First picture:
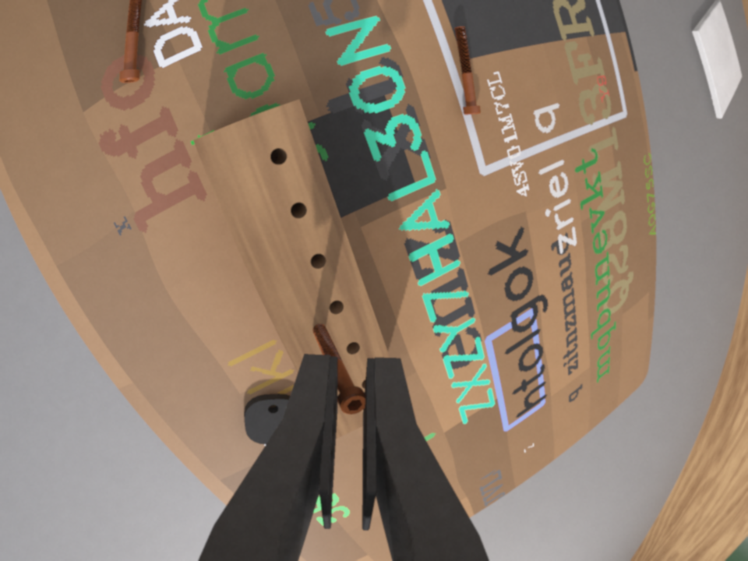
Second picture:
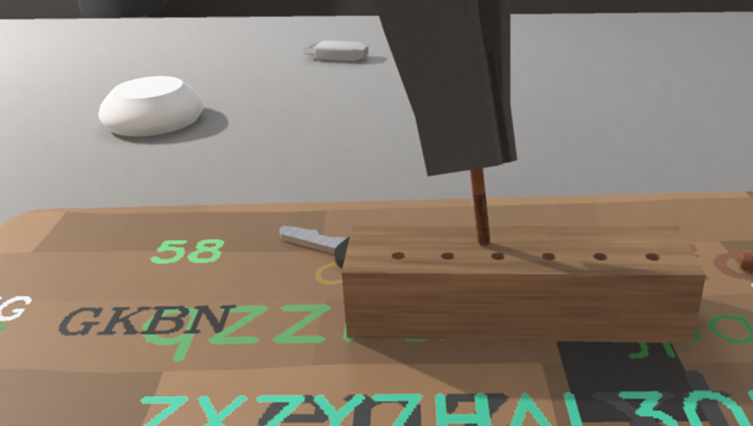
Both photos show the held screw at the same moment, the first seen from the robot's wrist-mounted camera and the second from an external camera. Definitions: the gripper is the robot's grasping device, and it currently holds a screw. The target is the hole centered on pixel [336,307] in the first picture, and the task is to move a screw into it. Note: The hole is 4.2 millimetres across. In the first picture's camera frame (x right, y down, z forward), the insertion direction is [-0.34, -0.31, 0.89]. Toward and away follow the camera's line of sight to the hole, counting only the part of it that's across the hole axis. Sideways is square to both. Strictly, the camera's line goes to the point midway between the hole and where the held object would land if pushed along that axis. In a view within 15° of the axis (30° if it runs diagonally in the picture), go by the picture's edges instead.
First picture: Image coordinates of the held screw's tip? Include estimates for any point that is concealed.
[319, 329]
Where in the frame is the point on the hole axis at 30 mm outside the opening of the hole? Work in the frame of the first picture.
[373, 360]
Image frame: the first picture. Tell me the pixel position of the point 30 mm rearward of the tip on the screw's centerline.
[351, 399]
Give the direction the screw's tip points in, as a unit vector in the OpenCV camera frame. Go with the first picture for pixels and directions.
[-0.35, -0.41, 0.84]
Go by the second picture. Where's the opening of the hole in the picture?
[498, 256]
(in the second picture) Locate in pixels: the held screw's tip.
[484, 243]
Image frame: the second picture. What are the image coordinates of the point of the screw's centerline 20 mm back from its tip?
[477, 182]
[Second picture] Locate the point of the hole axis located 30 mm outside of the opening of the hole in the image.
[501, 162]
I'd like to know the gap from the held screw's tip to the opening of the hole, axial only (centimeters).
0.04 cm
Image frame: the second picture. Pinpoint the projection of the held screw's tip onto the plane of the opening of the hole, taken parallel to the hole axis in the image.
[484, 244]
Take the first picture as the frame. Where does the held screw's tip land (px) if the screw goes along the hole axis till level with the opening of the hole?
[318, 328]
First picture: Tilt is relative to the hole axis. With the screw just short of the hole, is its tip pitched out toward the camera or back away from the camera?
Out toward the camera
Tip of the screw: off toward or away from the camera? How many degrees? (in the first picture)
Toward, 6°
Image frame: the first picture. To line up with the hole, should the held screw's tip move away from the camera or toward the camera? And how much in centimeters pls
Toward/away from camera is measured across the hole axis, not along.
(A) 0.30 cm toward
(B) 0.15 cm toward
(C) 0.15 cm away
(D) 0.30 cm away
A
